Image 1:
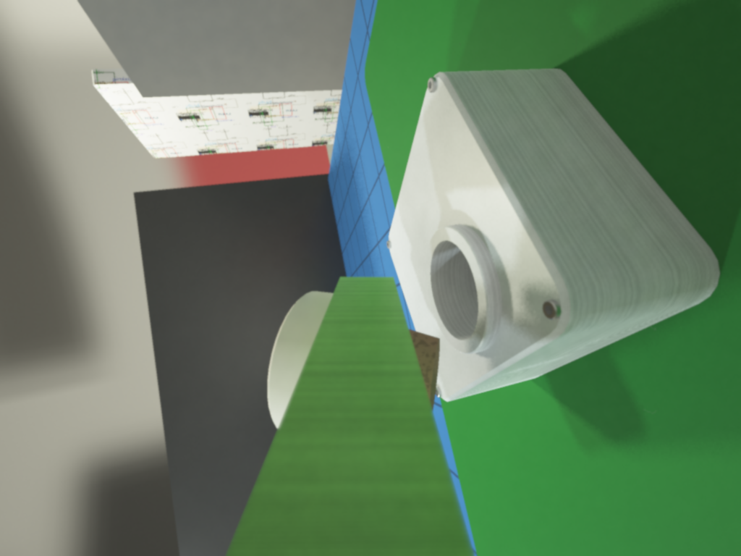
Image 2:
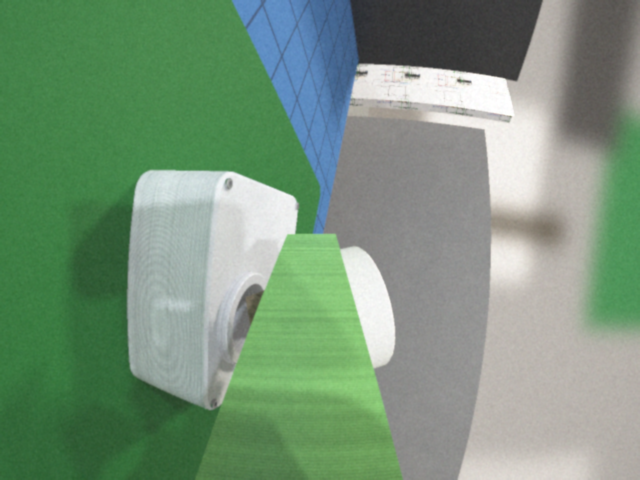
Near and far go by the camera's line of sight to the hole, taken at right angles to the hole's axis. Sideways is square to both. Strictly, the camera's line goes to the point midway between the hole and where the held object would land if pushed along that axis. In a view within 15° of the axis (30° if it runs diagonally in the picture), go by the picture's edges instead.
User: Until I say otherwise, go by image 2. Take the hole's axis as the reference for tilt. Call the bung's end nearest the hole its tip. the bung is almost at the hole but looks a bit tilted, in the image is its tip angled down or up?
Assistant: its tip is angled down.
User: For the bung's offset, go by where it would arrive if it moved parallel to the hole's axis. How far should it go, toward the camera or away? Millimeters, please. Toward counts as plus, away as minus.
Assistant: -27.1 mm
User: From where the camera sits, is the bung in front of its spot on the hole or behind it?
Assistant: in front
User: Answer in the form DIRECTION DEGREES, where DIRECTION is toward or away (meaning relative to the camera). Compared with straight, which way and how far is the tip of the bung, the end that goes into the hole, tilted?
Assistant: toward 20
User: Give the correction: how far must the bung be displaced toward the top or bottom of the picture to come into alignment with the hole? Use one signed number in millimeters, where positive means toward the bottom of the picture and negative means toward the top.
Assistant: -4.9 mm
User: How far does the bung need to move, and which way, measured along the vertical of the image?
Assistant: 4.9 mm toward the top
